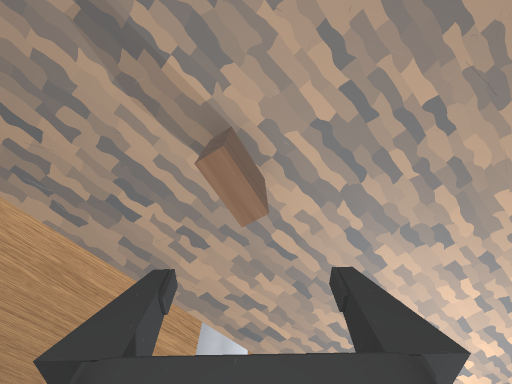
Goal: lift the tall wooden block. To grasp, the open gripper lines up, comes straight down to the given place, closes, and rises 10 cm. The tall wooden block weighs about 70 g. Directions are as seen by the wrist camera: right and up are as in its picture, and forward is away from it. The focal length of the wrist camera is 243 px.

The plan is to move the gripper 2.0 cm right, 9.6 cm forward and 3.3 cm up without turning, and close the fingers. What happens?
A finger hits the tall wooden block on the way in.

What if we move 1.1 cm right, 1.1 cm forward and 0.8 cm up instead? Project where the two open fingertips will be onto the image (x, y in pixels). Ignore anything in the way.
[206, 253] and [346, 251]

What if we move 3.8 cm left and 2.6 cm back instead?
[41, 303] and [243, 300]

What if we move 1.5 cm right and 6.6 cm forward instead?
[227, 245] and [323, 244]

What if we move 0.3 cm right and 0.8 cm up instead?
[182, 258] and [336, 256]

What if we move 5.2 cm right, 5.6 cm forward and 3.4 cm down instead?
[279, 298] and [381, 297]

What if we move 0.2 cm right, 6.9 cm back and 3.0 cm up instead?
[55, 241] and [466, 236]

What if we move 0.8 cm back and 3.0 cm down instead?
[170, 354] and [335, 351]

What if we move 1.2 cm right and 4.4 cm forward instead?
[218, 252] and [327, 251]
